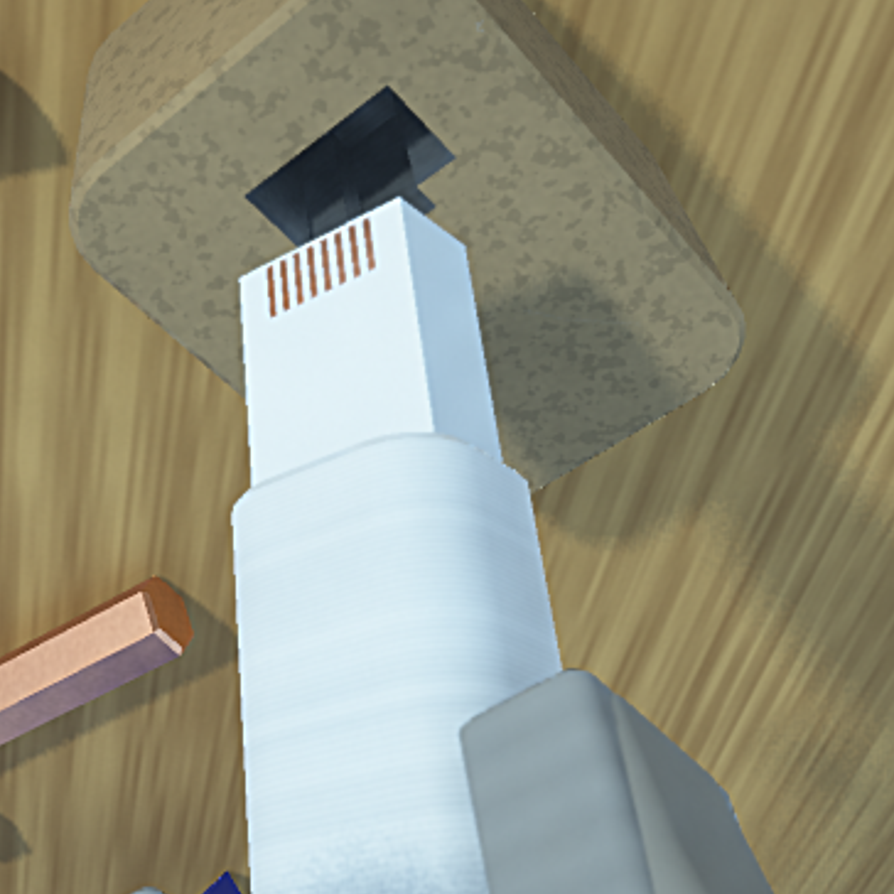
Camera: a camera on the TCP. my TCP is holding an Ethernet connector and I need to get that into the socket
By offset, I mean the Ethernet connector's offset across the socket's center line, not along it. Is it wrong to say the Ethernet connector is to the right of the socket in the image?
Yes
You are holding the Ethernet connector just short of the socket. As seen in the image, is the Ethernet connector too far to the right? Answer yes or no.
No
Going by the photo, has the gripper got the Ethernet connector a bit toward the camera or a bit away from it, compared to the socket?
A bit toward the camera, 1.7 mm.
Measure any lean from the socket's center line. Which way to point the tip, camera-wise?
Away from the camera.
